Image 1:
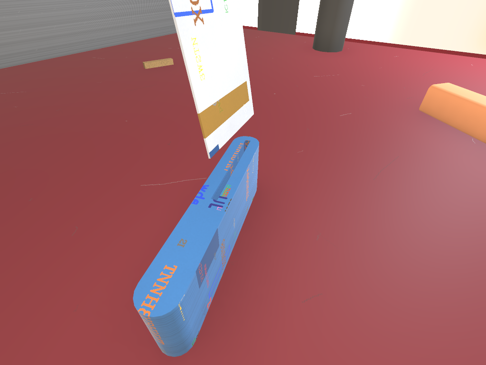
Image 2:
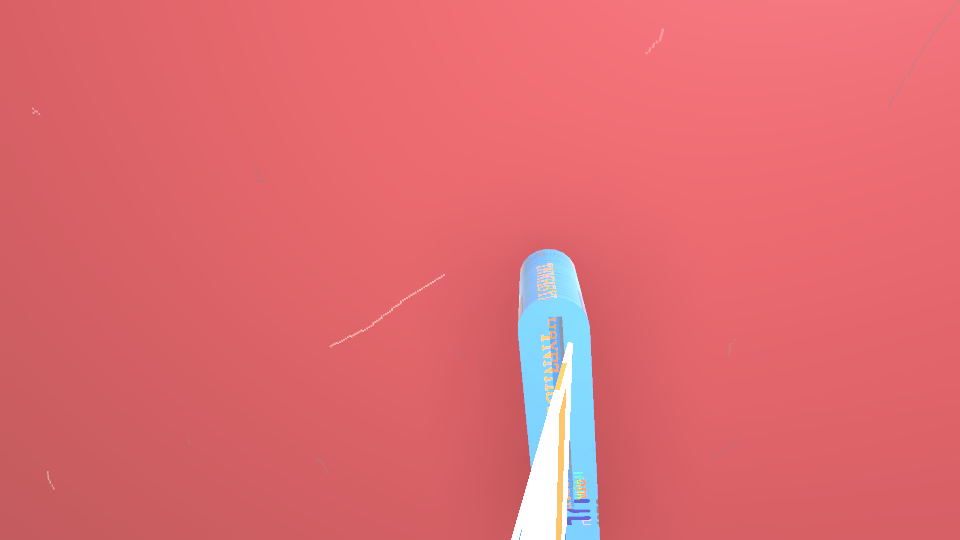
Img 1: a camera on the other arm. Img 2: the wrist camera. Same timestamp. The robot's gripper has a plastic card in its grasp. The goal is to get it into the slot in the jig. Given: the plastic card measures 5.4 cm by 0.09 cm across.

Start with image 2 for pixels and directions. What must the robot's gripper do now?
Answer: Tilt the plastic card's tail end 10 degrees right and 4 degrees away from the camera, pivoting on its leading end. Turn it 5 degrees counterclockwise, as seen from its tail end. Move the plastic card 3.1 mm away from the camera. Then slide it straight in.
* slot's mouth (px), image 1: (233, 165)
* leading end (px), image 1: (234, 133)
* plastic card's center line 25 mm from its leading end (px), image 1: (225, 82)
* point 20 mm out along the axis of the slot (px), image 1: (232, 132)
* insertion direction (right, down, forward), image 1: [0.00, 0.77, 0.64]
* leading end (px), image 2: (566, 456)
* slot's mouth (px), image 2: (562, 419)
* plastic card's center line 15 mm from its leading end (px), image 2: (557, 503)
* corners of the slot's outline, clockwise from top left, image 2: (548, 317), (562, 316), (574, 508), (562, 508)
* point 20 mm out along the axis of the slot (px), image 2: (568, 474)
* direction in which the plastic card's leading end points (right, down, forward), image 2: [0.29, -0.29, 0.91]
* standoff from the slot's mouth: 18.2 mm
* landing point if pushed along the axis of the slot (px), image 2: (561, 408)
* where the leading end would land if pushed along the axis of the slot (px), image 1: (235, 162)
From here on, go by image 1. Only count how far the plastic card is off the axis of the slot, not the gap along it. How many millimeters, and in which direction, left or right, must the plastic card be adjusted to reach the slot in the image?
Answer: 1.0 mm, left
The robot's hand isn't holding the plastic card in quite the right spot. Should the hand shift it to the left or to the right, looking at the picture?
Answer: It should shift it to the left.
